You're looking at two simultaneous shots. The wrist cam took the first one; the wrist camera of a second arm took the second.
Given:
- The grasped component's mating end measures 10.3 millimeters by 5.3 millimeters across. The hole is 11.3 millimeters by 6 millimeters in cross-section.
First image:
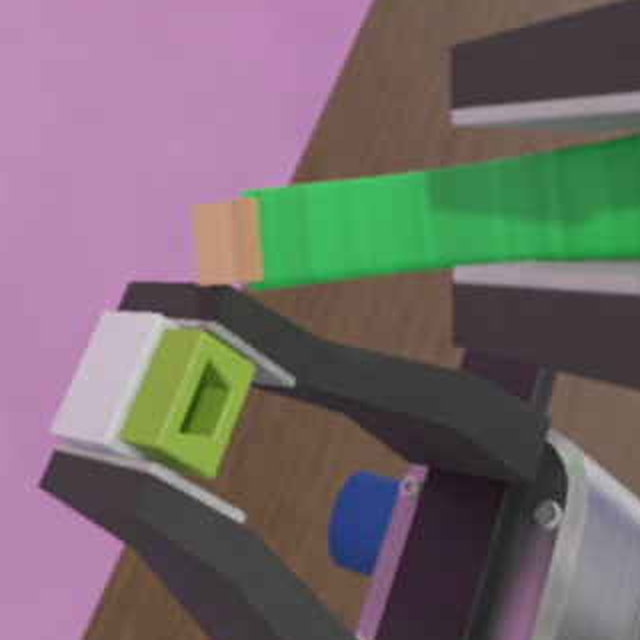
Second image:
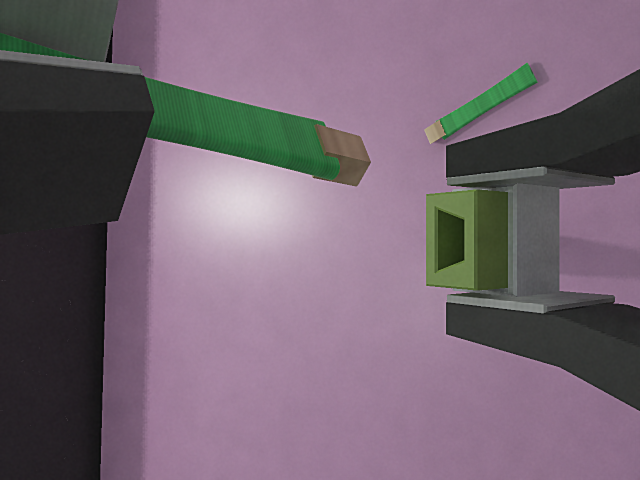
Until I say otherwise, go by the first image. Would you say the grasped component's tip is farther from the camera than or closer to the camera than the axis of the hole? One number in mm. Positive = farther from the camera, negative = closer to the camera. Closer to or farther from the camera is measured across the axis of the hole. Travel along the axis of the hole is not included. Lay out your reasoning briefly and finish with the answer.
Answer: The first image: leading end at (207,245), hole at (209,405)
The second image: leading end at (358,157), hole at (449,239)
Let g be the gap along the axis, d the offset away from the first image's camera, and s the offset downward in the first image
s ≈ -21.5 mm
In the first image it looks -3.2 mm out along the axis: 0.66 g + 0.75 d + 0.08 s = -3.2
In the second image it looks 17.3 mm out along the axis: 0.65 g - 0.69 d - 0.31 s = 17.3
Solving: g = 7.4 mm, d = -8.5 mm
So: -8.5

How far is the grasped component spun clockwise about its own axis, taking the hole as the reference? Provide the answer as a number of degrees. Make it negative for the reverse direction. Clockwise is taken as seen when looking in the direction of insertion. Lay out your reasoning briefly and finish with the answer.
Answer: Across its leading end, its midline runs from (204,209) to (210,280)
Matched to the hole, that would run from (218,214) to (196,276)
So it's rolled about 32° counterclockwise
So: -32

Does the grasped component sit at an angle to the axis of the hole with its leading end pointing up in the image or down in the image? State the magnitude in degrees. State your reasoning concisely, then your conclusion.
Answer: Leading end at (207,245)
50 mm back along its center line: (564,205)
If it were straight, that would be at (547,235)
The difference has a component of 33.6 px up in the image
At about 10.26 px/mm, that's 33.6 / 10.26 = 3.3 mm
Its rear end leans asin(3.3 / 50) = 4° that way, so its leading end points down in the image
So: down, 4°

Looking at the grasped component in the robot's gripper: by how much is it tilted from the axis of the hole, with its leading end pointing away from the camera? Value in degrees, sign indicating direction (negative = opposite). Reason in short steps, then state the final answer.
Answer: If it were straight, the grasped component would be seen about 41° from end-on
It's seen about 45° from end-on
Its rear end leans 45 - 41 = 4° farther from the camera, so its leading end points closer to the camera
So: -4
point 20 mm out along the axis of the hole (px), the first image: (313,420)
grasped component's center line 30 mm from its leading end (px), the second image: (220,124)
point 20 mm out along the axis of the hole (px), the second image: (364,239)
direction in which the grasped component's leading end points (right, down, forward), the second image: [0.79, 0.09, 0.61]
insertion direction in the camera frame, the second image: [0.81, 0.00, 0.59]
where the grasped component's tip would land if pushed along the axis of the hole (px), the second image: (385,161)
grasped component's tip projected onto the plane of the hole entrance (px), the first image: (172,246)
